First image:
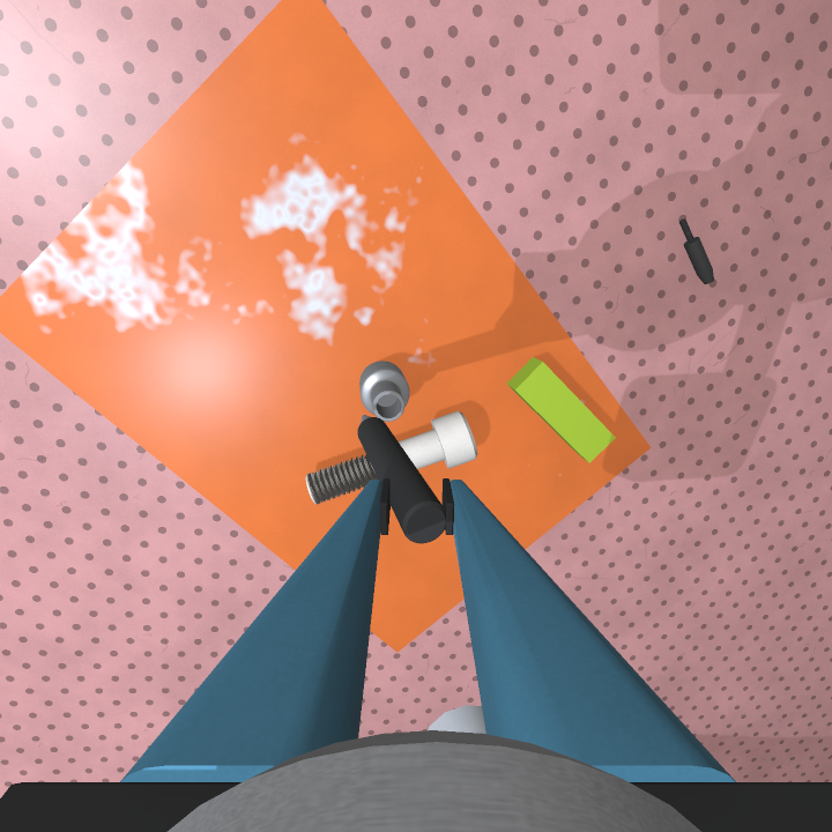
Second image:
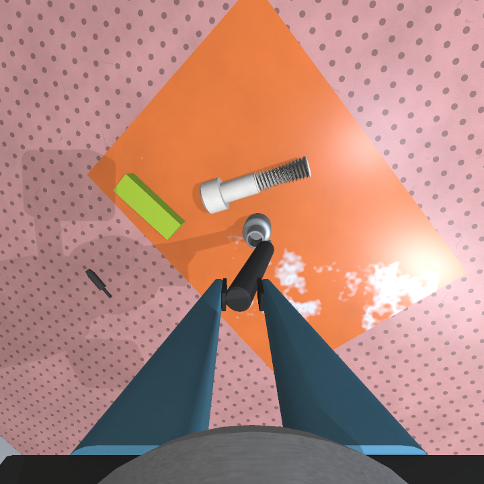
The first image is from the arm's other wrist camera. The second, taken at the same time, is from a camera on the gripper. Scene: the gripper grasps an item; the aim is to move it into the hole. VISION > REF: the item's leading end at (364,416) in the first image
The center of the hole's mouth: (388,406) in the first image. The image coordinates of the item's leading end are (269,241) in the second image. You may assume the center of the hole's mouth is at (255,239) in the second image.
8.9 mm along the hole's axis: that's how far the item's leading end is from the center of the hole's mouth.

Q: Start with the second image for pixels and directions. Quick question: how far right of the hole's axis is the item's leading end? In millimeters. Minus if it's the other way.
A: 12.4

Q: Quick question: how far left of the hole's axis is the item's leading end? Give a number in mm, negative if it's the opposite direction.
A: -12.4

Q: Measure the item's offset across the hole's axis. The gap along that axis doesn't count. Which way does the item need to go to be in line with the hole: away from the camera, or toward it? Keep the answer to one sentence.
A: It needs to go away from the camera.

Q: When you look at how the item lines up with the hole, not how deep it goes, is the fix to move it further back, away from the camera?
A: Yes

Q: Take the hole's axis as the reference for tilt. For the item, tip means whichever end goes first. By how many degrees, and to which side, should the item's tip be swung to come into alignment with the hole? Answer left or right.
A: 8.4 degrees, left

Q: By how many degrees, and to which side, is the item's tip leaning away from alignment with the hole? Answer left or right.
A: 8.4 degrees, right

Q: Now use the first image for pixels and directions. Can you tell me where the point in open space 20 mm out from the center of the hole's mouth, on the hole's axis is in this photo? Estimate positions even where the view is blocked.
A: (392,418)

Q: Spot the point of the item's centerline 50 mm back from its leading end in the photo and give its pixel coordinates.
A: (387,456)

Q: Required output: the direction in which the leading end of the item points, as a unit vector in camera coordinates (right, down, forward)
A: [-0.27, -0.29, 0.92]

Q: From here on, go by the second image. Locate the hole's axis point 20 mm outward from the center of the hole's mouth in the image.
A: (253,247)

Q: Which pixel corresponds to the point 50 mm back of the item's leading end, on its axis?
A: (257,263)

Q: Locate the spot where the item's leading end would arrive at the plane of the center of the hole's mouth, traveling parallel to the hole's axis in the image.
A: (269,238)

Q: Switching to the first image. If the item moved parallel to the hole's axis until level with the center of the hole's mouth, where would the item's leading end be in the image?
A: (363,411)
